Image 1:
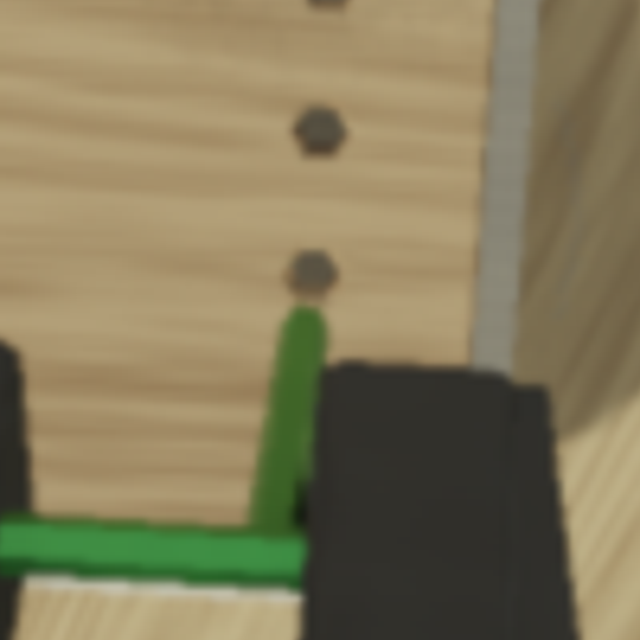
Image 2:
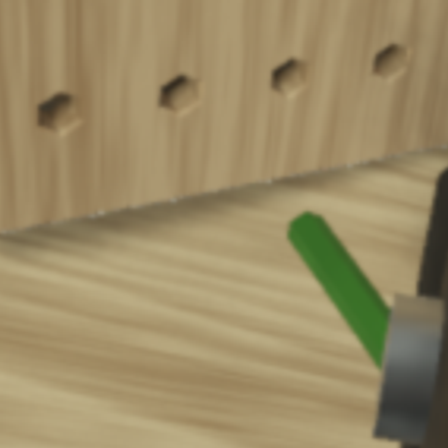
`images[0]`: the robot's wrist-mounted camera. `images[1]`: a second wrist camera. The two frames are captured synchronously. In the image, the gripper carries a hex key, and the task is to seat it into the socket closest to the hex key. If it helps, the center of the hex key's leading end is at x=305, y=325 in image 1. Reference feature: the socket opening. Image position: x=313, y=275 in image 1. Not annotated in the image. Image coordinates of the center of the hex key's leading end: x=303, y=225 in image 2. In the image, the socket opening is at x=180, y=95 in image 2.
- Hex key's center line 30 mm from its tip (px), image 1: x=279, y=504
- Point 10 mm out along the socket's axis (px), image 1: x=307, y=319
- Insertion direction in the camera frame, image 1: [-0.01, -0.26, 0.97]
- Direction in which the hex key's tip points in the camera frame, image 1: [-0.01, -0.26, 0.97]
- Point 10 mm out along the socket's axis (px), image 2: x=227, y=162
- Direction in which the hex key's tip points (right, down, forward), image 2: [-0.52, -0.56, 0.65]
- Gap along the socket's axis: 19.0 mm
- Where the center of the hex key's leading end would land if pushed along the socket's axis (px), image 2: x=208, y=92
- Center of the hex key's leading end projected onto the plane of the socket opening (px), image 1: x=317, y=241

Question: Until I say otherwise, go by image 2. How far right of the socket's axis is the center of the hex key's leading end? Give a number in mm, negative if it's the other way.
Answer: 2.0

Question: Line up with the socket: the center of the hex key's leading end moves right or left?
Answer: Left

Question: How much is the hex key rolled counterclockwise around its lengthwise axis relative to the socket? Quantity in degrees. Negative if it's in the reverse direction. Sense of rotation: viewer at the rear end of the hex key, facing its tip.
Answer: 0

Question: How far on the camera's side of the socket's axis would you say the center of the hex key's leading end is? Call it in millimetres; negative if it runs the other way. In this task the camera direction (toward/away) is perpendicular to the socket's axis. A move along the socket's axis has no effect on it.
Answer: -1.4

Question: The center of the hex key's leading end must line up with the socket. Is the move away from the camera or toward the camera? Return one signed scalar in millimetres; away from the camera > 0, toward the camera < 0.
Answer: -1.4

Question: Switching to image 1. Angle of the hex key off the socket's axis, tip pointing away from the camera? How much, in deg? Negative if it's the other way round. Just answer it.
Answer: 0
